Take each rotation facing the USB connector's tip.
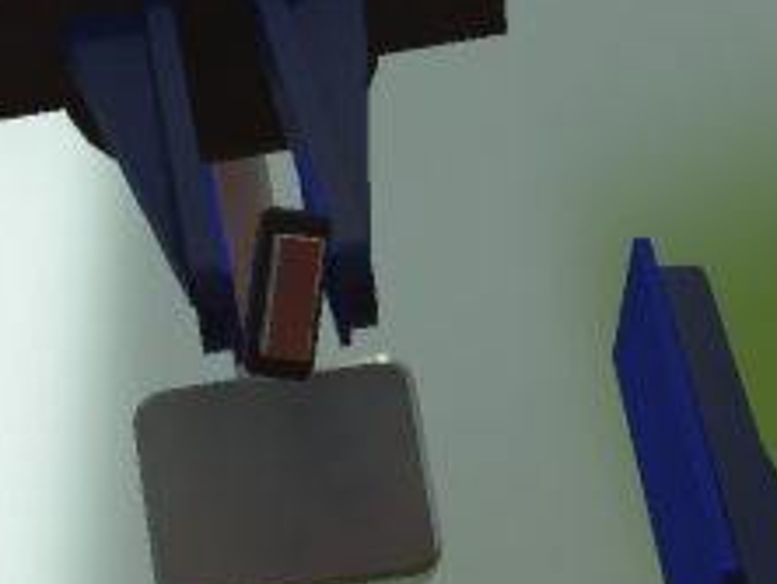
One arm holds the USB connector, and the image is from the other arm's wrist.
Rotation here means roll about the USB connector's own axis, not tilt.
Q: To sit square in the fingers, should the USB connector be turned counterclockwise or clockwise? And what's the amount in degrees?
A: 16.6° counterclockwise

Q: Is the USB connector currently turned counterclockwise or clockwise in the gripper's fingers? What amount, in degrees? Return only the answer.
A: 16.6° clockwise
